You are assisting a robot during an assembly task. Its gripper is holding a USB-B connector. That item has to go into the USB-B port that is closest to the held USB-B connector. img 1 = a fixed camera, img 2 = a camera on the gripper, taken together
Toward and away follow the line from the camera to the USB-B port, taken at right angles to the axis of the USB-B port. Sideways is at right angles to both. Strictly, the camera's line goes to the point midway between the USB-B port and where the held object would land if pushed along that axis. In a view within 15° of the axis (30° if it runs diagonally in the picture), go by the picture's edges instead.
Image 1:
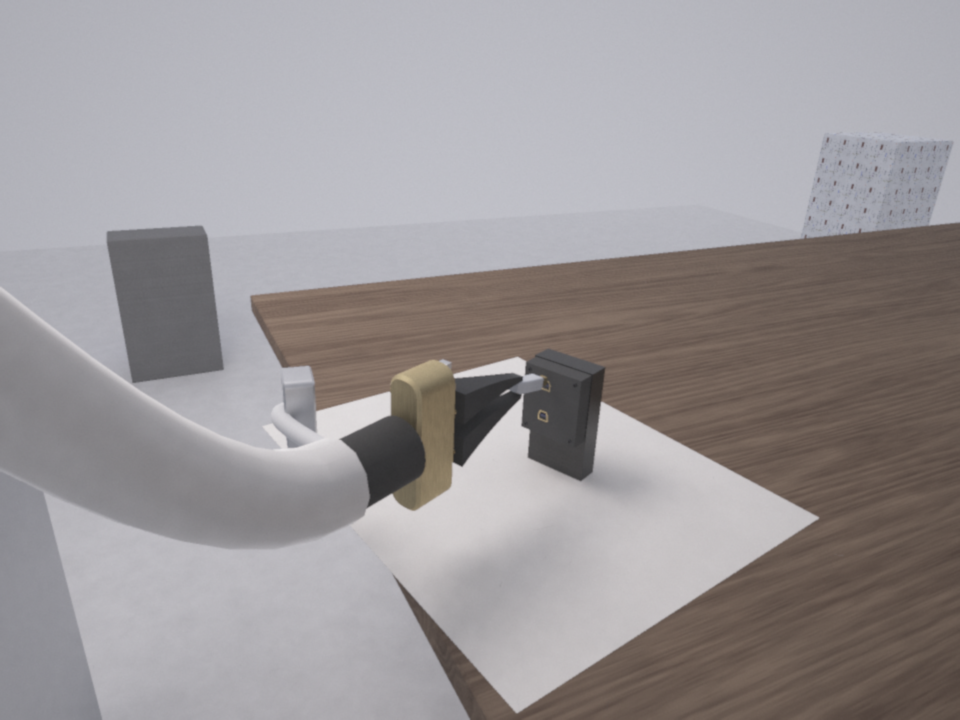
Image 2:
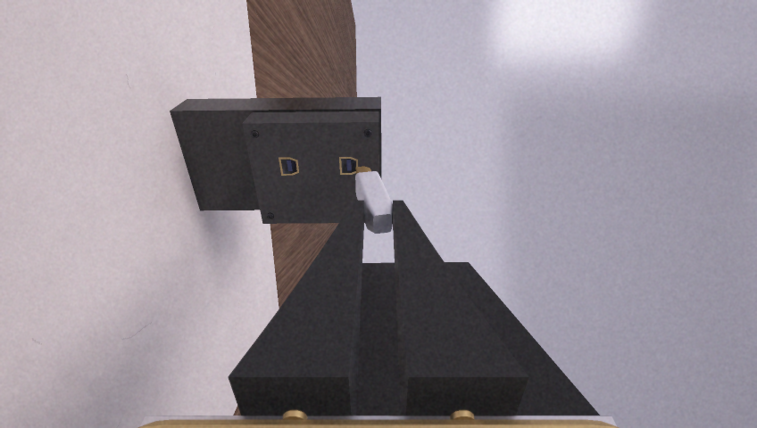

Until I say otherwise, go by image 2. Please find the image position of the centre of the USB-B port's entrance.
[348, 165]

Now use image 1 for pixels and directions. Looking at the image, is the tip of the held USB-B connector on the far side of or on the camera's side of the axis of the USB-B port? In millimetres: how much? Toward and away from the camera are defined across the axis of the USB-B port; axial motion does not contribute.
6.2 mm to the camera's side

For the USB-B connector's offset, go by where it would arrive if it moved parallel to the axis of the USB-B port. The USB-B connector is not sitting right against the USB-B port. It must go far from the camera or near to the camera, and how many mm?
Far from the camera, by 6.2 mm.

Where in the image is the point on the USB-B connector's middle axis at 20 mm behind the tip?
[531, 382]

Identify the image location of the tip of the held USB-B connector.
[543, 380]

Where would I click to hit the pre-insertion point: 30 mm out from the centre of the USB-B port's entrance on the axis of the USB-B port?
[526, 396]

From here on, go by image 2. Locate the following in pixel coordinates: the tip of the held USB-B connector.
[363, 173]

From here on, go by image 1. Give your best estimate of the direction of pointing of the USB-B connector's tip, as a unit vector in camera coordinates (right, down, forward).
[0.61, -0.10, 0.78]

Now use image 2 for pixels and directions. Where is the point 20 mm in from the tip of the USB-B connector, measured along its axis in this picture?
[370, 191]

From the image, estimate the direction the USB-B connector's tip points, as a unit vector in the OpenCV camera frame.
[-0.20, -0.52, 0.83]

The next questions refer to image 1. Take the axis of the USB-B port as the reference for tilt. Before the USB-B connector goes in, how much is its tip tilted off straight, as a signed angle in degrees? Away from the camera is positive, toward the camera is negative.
+8°

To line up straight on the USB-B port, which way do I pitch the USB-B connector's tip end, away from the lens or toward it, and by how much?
Toward the lens, 8°

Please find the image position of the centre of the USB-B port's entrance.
[545, 385]

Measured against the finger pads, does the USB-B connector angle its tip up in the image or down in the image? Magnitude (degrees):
12° down

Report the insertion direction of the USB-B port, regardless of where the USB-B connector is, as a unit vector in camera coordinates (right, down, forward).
[0.63, -0.29, 0.72]

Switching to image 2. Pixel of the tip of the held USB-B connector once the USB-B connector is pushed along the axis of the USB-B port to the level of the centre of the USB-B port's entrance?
[363, 168]

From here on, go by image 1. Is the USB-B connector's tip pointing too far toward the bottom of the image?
Yes

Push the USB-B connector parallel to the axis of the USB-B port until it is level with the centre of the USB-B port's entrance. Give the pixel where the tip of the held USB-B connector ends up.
[547, 378]

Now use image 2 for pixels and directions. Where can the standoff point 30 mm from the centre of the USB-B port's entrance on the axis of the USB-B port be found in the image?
[344, 193]
